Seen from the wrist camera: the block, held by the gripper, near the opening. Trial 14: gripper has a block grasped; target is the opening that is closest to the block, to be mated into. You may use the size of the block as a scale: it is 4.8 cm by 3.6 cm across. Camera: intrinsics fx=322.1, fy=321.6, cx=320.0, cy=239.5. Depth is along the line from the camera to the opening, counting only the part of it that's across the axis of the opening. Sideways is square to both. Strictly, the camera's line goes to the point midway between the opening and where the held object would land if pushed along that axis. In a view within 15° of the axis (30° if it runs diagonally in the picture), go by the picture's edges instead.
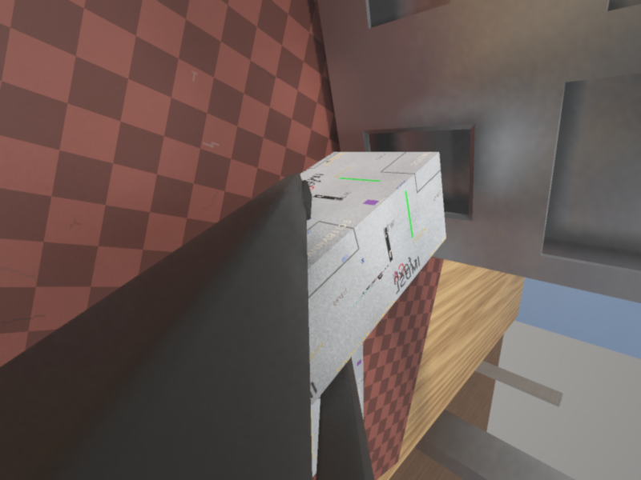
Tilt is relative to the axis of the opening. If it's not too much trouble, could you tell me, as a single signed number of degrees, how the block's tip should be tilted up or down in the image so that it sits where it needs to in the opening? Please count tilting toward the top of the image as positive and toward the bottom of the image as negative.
-6°

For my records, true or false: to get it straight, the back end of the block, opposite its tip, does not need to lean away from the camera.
True

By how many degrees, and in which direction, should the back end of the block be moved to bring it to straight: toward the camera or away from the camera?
4°, toward the camera

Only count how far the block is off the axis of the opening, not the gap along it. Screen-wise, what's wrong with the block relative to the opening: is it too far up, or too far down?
It's too far down on the screen.

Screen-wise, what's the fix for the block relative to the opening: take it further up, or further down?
Take it further up on the screen.
